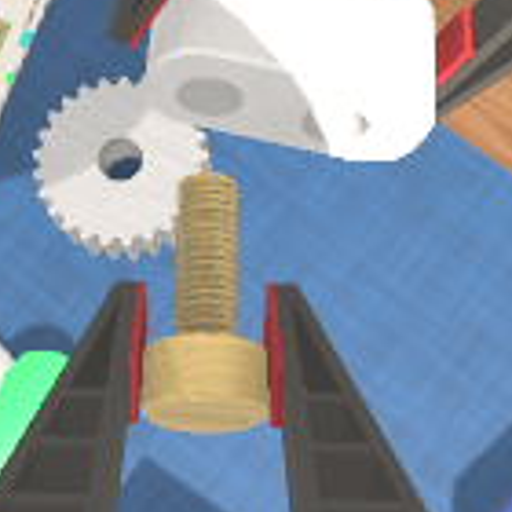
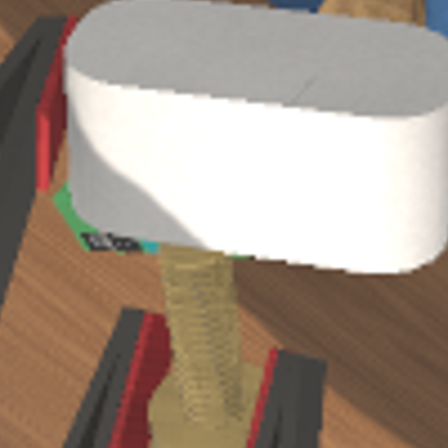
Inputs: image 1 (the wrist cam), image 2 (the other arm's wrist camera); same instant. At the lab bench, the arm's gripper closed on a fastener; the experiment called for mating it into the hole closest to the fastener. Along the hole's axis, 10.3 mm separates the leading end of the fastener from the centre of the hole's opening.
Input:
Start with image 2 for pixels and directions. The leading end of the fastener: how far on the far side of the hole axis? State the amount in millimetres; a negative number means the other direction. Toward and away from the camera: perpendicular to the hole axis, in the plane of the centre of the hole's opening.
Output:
4.0
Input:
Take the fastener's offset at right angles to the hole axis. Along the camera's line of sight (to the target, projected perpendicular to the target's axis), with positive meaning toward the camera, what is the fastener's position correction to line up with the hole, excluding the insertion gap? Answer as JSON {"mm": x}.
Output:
{"mm": 4.0}
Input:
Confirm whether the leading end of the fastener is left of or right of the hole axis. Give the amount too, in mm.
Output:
right, 3.0 mm
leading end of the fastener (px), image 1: (207, 184)
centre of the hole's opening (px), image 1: (209, 97)
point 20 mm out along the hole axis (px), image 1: (195, 232)
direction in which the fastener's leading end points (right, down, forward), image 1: [0.03, -0.88, 0.47]
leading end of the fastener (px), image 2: (193, 242)
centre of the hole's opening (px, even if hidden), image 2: (163, 185)
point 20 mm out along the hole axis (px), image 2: (166, 338)
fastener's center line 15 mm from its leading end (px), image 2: (206, 350)
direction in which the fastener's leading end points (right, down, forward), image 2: [-0.09, -0.91, -0.41]
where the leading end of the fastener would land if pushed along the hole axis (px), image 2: (192, 162)
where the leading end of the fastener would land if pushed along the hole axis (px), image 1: (214, 118)
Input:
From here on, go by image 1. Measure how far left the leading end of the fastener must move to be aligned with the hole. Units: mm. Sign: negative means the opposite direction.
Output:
0.9
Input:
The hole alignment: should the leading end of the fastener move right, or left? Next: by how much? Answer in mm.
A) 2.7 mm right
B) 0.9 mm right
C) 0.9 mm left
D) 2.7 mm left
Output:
C
